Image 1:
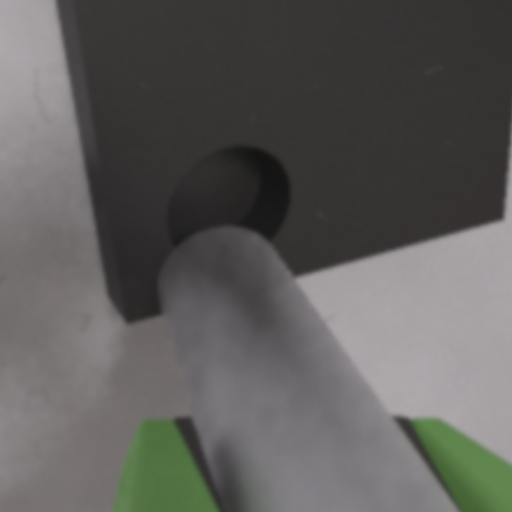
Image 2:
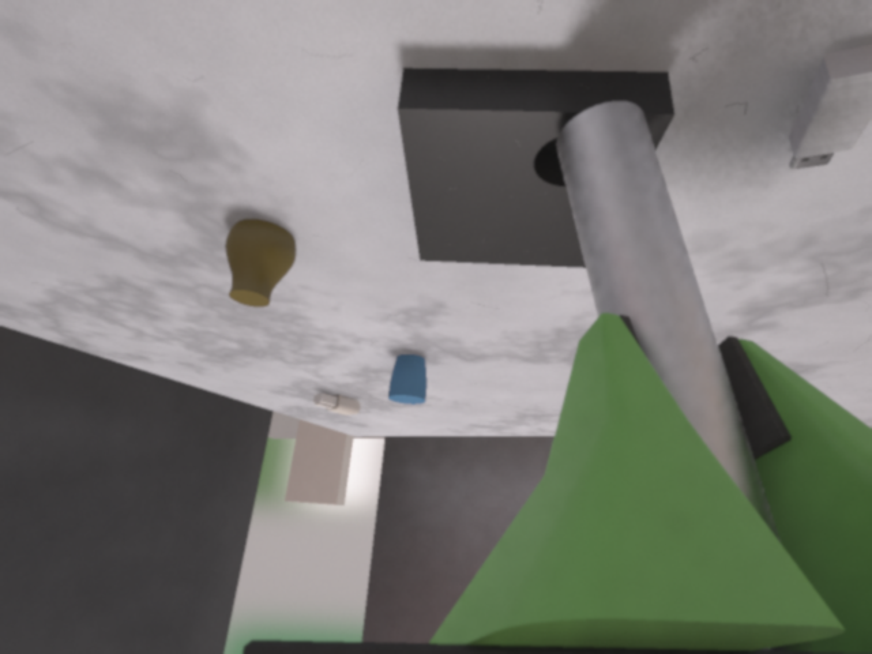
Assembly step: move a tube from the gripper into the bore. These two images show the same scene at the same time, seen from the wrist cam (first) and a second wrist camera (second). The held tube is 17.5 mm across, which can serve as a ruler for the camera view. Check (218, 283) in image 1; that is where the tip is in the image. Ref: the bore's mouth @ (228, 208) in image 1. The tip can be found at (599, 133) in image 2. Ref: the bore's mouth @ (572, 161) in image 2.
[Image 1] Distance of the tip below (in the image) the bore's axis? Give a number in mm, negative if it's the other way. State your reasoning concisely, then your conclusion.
Tip at (218, 283), bore at (228, 208)
Gap along the axis ≈ 1.9 mm
Pushed straight in, it lands at (214, 279)
Its miss has a component of 72.4 px down in the image
Scale that way ≈ 6.62 px/mm
Offset = 72.4 / 6.62 = 10.9 mm
=> 10.9
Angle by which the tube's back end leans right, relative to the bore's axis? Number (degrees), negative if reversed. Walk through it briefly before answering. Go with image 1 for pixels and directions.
Tip at (218, 283)
50 mm back along its center line: (303, 464)
If it were straight, that would be at (407, 473)
The difference has a component of 100.0 px left
At about 10.06 px/mm, that's 100.0 / 10.06 = 9.9 mm
Its back end leans asin(9.9 / 50) = 11° that way, so its tip points right
=> -11
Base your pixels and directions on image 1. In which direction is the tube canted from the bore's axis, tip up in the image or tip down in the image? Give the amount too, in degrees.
Down, 1°
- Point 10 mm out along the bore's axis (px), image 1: (256, 230)
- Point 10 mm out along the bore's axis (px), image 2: (574, 197)
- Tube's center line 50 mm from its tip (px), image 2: (664, 366)
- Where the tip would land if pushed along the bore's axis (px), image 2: (598, 126)
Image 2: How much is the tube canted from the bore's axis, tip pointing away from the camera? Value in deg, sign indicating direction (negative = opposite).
-7
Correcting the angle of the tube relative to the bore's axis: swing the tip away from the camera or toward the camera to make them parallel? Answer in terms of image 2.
Away
